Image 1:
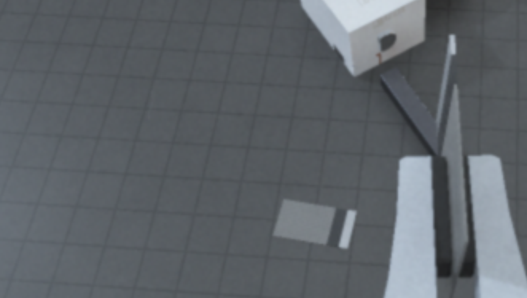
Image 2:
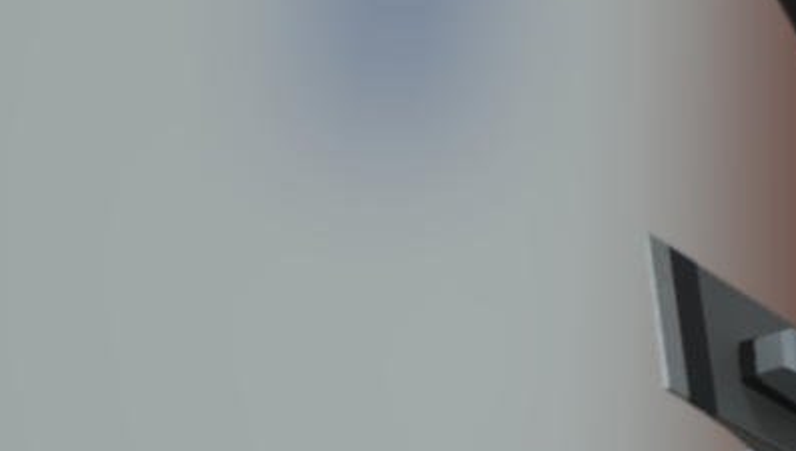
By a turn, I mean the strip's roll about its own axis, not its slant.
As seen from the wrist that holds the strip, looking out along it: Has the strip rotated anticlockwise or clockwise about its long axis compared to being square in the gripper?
Clockwise
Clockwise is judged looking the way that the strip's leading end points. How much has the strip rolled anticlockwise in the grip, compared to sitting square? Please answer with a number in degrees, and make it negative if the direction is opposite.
-5
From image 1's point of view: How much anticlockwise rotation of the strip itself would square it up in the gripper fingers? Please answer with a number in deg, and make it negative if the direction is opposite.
5
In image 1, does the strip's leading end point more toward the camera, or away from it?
Away
